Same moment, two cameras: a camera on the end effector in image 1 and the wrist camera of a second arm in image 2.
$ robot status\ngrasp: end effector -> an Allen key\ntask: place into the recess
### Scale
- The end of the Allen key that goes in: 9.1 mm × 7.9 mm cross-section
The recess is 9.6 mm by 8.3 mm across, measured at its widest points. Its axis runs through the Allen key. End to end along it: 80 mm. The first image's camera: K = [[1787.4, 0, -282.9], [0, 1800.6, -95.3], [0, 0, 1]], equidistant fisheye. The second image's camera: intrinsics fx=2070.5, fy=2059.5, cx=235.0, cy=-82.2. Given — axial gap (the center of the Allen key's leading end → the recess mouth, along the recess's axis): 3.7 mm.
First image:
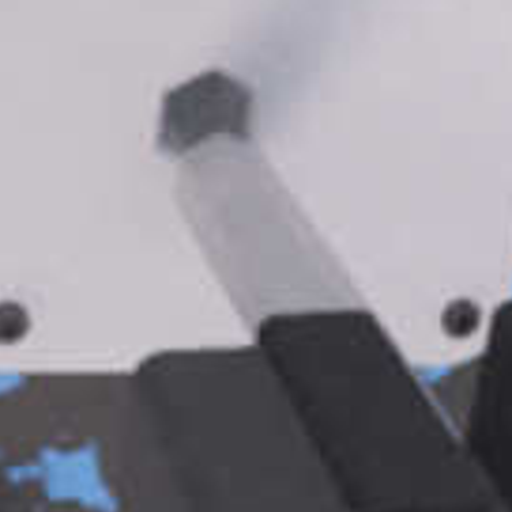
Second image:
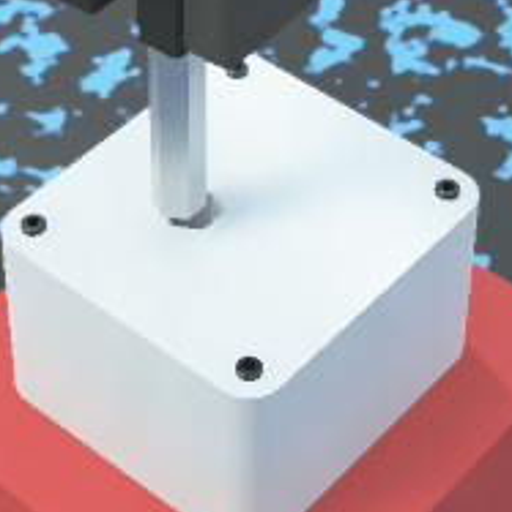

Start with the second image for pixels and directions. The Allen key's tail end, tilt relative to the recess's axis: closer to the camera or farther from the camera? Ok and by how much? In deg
closer, 0.3°
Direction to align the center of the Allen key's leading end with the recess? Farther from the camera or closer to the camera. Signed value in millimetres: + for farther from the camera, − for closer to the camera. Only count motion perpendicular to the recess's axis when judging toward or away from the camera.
3
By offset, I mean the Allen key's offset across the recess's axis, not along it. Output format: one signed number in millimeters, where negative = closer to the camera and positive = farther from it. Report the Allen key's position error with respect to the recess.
-3
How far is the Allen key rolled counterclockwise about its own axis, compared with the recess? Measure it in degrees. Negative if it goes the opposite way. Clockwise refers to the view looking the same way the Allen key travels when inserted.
2.5
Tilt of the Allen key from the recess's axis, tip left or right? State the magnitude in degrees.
left, 0.4°
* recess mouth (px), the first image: [207, 121]
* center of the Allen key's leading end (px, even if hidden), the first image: [216, 175]
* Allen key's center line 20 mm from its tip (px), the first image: [283, 280]
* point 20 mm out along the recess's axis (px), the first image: [271, 218]
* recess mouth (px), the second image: [192, 206]
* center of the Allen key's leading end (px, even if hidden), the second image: [179, 203]
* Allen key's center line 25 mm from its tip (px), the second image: [178, 89]
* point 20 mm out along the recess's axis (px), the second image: [191, 117]
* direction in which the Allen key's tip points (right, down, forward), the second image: [-0.01, 0.79, 0.61]
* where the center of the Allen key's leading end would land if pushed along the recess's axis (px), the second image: [179, 219]
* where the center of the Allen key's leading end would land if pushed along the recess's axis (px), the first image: [205, 157]
